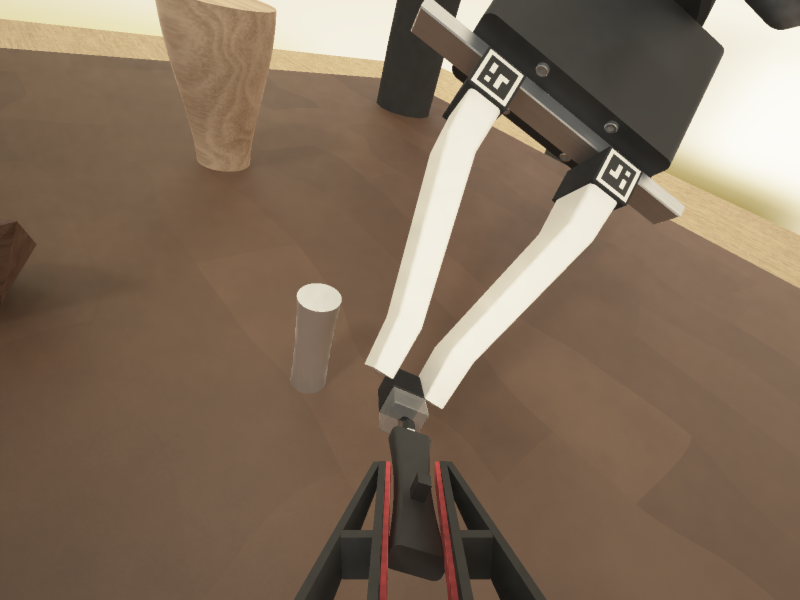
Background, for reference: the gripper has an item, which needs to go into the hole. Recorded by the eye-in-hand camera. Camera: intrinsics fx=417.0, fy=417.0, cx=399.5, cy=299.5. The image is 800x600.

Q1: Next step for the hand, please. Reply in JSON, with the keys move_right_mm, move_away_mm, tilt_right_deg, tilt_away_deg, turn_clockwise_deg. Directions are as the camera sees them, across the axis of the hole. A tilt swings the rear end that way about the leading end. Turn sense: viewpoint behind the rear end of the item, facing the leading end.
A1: {"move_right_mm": -1.2, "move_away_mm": 0.8, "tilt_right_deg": 3, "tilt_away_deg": 4, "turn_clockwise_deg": 6}
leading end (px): (408, 424)
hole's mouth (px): (404, 422)
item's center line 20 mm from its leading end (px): (411, 469)
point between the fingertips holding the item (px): (412, 470)
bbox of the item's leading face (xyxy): [402, 418, 415, 430]
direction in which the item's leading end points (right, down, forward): [-0.01, -0.26, 0.96]
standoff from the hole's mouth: 2.4 mm
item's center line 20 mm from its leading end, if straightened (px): (416, 473)
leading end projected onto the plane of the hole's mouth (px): (408, 419)
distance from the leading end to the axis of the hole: 1.4 mm
